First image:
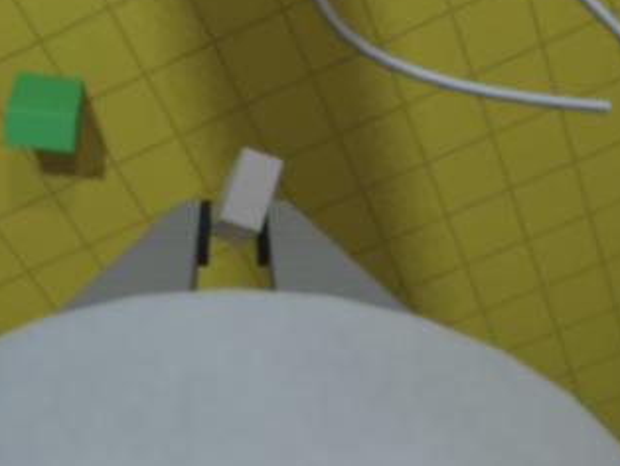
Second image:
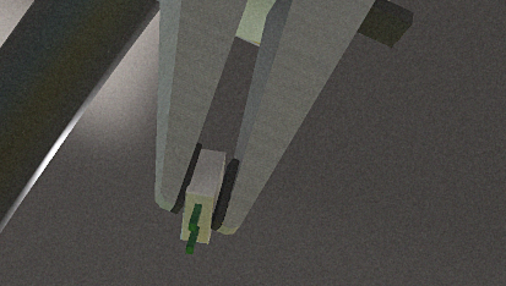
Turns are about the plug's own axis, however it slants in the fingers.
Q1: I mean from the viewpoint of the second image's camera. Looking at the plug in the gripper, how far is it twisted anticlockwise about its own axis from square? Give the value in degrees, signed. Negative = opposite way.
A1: 18
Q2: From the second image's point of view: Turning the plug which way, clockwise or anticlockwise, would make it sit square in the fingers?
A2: clockwise
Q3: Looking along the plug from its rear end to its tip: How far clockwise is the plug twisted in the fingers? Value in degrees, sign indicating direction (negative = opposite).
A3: 18
